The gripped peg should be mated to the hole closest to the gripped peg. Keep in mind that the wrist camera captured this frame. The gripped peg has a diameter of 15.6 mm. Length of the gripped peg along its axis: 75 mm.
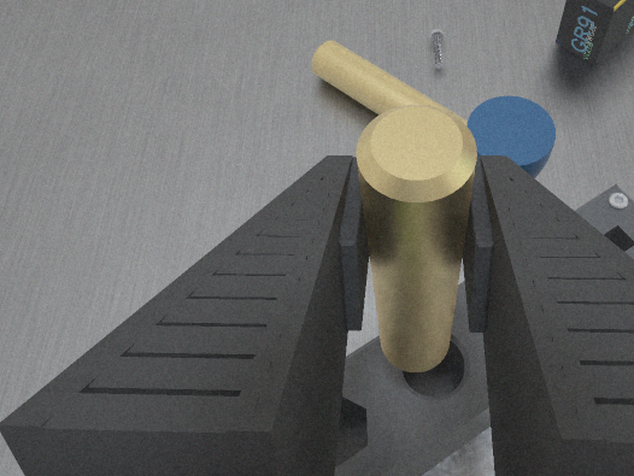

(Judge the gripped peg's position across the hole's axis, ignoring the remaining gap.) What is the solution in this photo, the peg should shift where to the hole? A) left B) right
B

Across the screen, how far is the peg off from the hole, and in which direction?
4.7 mm to the left

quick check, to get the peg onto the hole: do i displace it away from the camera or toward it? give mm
away from the camera, 1.9 mm

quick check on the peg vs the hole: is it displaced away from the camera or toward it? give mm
toward the camera, 1.9 mm

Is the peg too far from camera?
No
